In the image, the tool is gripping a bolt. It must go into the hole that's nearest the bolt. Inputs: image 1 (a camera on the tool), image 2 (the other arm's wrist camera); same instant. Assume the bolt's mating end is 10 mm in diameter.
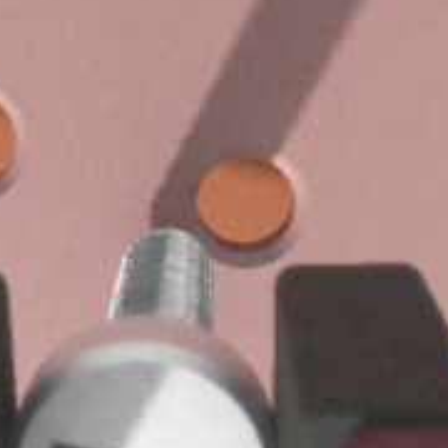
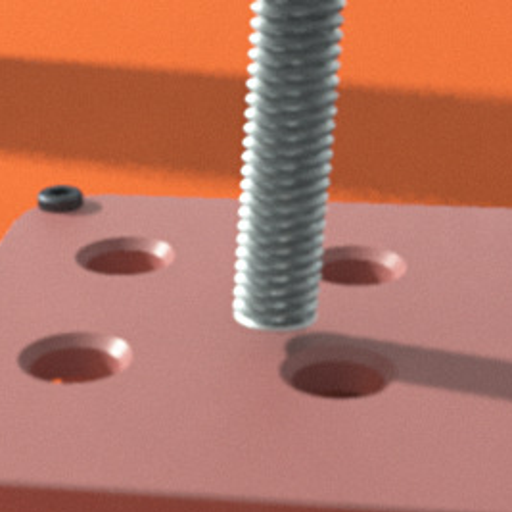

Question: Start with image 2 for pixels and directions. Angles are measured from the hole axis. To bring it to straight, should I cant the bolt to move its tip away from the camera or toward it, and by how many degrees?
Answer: Tip away from the camera, 2°

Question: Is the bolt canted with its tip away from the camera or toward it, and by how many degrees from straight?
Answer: Tip toward the camera, 2°

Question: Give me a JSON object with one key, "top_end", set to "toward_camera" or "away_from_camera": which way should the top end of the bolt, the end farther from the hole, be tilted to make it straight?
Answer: {"top_end": "toward_camera"}

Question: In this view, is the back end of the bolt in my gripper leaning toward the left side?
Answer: No

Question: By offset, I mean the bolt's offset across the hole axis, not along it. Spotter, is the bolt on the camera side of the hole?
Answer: No

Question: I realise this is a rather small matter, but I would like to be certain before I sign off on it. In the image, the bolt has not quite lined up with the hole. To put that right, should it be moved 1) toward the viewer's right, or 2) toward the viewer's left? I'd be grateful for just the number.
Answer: 1
